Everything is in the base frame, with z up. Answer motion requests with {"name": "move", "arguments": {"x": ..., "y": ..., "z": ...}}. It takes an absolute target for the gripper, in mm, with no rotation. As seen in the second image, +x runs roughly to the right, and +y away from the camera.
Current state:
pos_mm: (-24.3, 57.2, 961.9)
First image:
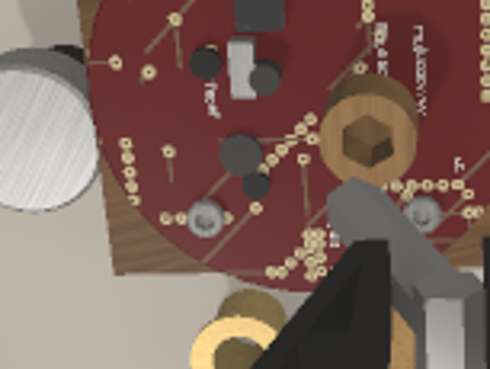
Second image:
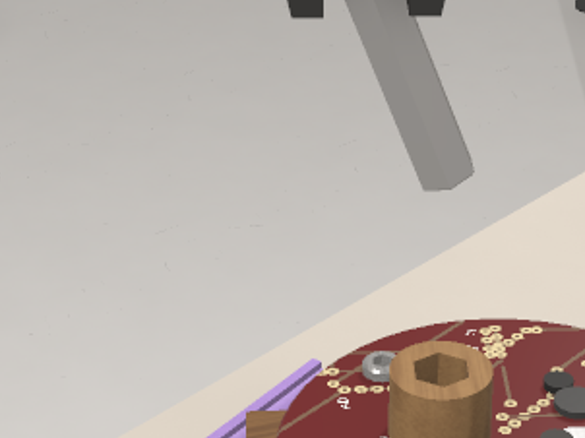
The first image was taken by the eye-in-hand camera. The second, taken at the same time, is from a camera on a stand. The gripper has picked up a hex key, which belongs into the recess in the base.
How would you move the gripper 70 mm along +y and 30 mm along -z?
{"name": "move", "arguments": {"x": -24.3, "y": 127.2, "z": 931.9}}
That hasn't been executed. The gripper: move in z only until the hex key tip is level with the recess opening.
{"name": "move", "arguments": {"x": -24.3, "y": 57.2, "z": 928.8}}
